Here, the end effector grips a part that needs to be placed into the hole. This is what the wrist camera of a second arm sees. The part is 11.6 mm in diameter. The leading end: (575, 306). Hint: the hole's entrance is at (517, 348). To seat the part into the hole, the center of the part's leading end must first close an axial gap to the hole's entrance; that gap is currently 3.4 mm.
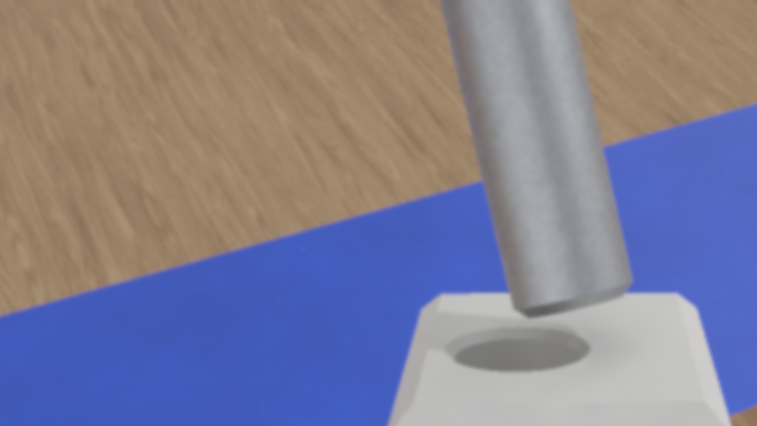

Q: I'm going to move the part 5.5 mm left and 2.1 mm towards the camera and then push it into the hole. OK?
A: No. Swing the part's tail end 13° right and 13° towards the camera, pivoting on its leading end. Then make that move, and slide it straight in.
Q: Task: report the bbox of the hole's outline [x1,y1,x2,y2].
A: [454, 329, 580, 368]
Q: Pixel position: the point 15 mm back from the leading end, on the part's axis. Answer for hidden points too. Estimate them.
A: (539, 148)
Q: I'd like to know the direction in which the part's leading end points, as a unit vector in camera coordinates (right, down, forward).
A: [0.23, 0.96, 0.16]
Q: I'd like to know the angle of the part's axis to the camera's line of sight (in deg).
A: 87
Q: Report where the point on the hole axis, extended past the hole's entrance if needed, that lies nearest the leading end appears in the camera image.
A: (516, 313)
